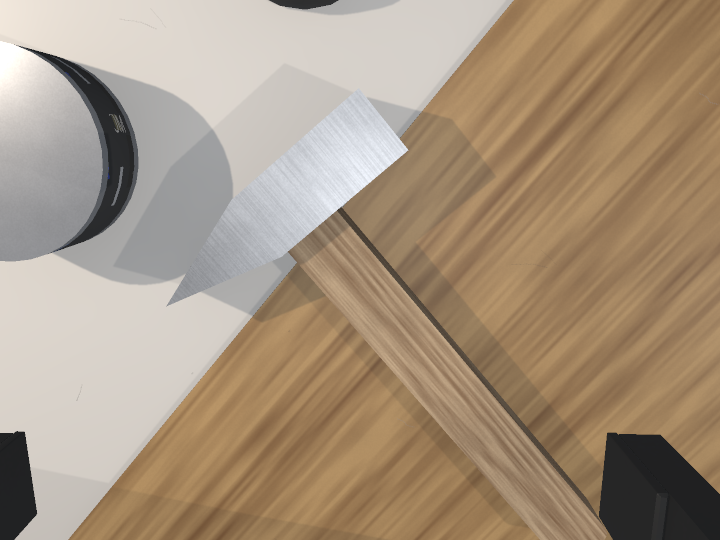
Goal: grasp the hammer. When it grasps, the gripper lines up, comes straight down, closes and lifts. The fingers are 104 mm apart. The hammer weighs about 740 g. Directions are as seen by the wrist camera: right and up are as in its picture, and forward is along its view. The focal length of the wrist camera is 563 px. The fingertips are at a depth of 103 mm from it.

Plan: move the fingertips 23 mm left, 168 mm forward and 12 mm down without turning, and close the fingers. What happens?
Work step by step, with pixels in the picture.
Open fingertips: [187, 372] and [403, 372]
Their height above the table: 4 mm
Way in: a finger hits the hammer at [409, 390].
Answer: A finger hits the hammer on the way in.
